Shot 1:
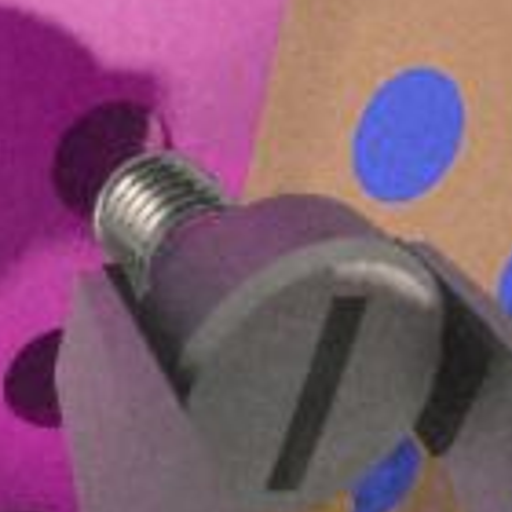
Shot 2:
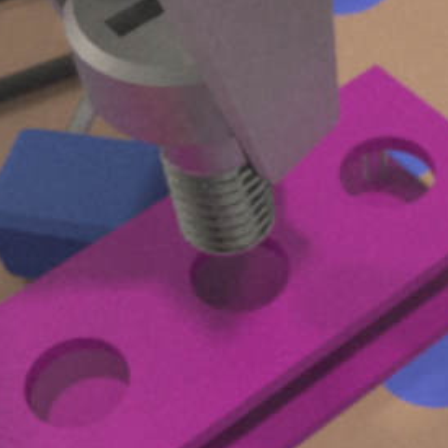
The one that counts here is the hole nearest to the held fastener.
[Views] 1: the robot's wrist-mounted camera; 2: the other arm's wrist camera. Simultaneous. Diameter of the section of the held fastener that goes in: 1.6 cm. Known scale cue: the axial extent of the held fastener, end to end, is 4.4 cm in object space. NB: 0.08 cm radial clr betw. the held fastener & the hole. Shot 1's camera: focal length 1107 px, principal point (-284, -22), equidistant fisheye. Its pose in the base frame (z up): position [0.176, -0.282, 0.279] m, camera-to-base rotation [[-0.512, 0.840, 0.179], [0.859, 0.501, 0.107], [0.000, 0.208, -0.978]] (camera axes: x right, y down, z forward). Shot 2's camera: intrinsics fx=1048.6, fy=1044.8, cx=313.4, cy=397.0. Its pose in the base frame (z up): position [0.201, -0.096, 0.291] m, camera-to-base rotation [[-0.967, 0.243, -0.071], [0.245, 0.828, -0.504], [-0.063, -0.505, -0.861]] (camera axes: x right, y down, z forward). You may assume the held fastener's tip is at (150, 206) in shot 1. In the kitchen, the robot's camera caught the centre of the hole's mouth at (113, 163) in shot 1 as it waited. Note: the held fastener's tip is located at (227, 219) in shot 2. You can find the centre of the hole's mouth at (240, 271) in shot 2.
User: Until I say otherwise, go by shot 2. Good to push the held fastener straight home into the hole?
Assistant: Yes. It's lined up and straight, so slide it straight in.
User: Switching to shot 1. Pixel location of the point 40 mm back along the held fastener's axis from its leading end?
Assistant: (296, 375)
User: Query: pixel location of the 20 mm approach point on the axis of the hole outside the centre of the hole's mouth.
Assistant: (168, 223)
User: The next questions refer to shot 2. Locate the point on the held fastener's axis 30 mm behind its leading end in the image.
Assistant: (198, 77)
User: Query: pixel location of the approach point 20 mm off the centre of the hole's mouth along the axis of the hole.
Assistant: (224, 193)
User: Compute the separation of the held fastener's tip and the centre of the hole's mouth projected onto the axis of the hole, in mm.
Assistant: 14.1 mm
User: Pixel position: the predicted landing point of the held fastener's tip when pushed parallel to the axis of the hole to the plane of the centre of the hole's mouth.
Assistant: (238, 272)
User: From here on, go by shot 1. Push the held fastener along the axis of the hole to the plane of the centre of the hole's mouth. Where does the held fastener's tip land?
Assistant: (113, 165)
